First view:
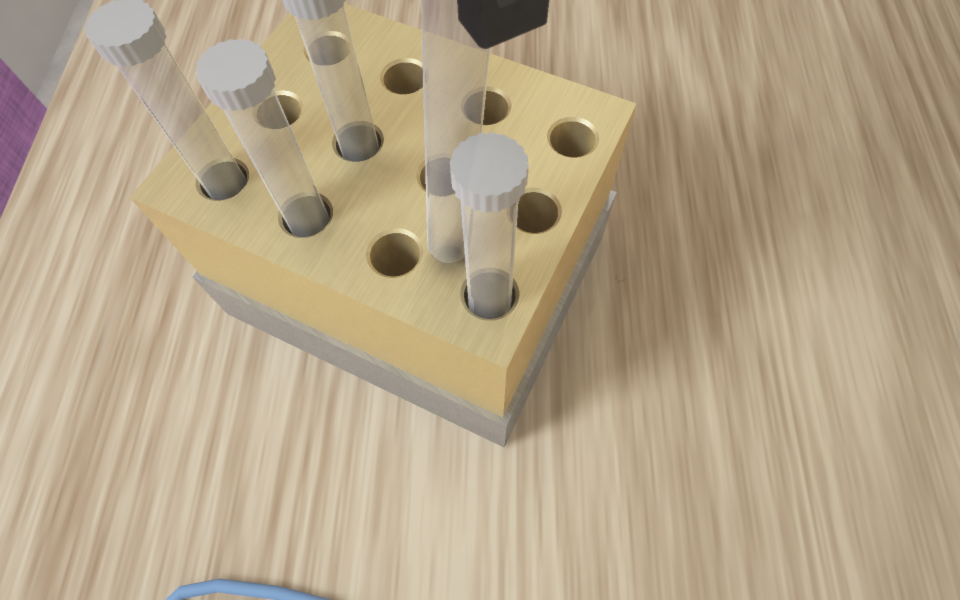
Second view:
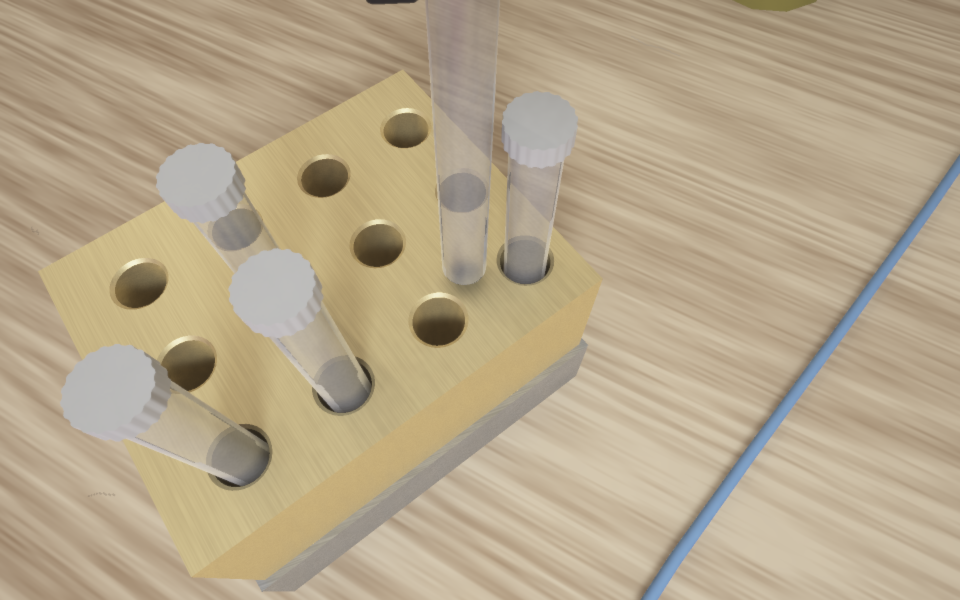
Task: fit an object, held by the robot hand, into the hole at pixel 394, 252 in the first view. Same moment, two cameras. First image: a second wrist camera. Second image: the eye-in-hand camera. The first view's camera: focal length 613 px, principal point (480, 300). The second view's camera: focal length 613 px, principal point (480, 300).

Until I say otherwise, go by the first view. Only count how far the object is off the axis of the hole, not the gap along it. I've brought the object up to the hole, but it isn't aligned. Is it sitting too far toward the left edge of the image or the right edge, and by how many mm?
The right edge, 16.7 mm

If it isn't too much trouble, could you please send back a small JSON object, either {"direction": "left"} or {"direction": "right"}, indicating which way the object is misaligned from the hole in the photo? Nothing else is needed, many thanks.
{"direction": "right"}

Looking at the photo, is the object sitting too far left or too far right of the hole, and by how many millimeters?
Too far right, 16.7 mm

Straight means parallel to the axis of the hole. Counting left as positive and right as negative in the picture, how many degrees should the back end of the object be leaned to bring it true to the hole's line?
4.5°

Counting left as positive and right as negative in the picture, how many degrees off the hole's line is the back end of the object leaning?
-4.5°

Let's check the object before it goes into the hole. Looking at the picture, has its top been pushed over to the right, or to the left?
Right
